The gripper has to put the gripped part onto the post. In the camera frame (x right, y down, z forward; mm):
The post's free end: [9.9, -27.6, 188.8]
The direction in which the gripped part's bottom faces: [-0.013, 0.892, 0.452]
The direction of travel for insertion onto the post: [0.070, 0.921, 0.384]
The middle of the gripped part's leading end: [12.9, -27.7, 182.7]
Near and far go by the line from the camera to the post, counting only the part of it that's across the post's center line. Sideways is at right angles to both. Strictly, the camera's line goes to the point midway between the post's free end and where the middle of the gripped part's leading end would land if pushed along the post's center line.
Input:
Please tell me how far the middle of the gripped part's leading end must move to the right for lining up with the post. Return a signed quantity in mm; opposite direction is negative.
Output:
-3
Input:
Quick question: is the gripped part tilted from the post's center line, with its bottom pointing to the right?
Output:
No
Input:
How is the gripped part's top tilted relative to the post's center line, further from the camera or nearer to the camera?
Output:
Nearer
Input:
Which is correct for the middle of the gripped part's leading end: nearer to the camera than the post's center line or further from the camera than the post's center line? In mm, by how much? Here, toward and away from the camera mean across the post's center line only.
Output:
Nearer, 5 mm
